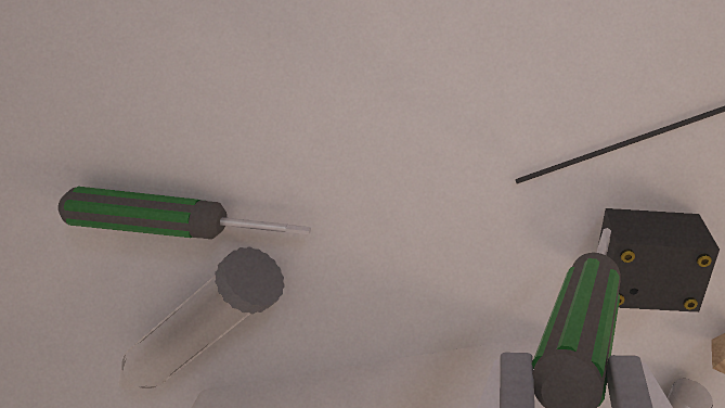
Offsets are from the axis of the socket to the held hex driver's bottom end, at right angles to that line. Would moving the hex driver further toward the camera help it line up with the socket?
No
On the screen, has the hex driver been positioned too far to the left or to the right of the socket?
It has been positioned too far to the left.
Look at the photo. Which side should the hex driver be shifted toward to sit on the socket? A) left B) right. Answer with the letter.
B
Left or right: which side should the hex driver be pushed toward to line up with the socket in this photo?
right
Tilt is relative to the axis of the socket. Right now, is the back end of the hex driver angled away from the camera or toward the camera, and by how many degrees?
Toward the camera, 20 degrees
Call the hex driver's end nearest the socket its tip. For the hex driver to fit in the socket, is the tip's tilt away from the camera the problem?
Yes
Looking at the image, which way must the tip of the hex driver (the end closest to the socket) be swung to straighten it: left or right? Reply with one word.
left
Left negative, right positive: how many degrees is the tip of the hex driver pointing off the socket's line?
11°
